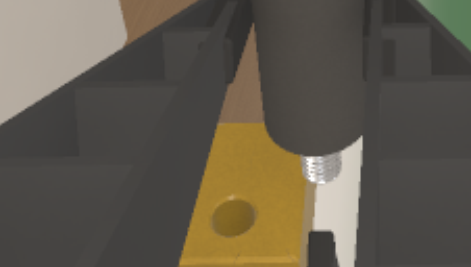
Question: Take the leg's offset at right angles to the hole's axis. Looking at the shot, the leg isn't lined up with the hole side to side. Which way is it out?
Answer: Right
